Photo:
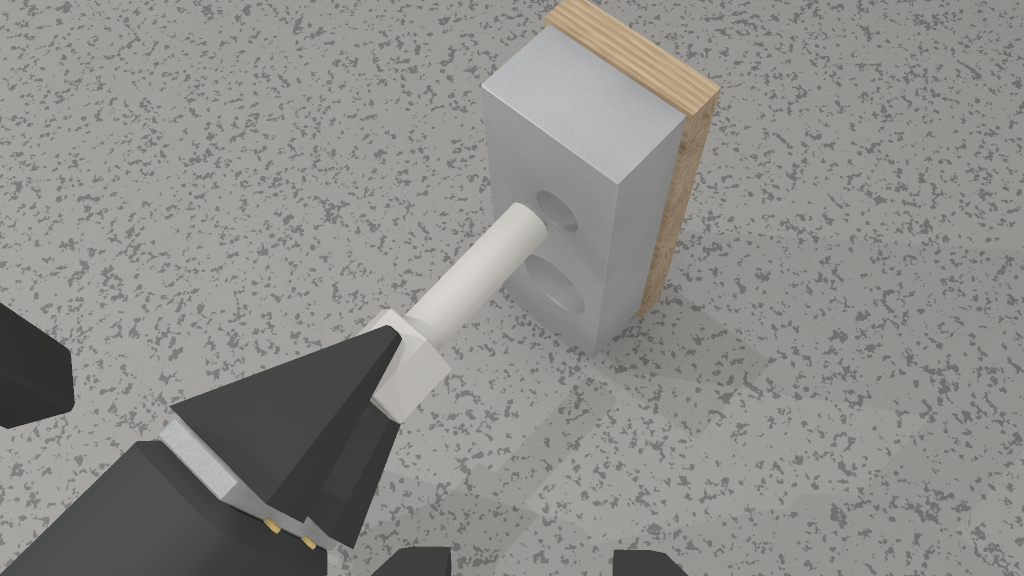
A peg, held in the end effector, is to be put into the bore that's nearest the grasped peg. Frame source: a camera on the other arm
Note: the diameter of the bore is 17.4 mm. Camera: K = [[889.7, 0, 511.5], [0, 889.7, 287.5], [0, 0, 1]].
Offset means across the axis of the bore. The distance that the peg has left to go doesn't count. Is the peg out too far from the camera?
Yes
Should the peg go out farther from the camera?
No
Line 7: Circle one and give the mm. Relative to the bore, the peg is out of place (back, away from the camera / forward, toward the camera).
Back, away from the camera, 1 mm
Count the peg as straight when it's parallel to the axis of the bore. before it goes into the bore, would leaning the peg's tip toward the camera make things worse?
yes
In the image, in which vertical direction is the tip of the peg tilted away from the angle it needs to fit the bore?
Up
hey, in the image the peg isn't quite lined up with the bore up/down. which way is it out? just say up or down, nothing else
up
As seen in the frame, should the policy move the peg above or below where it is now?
Below
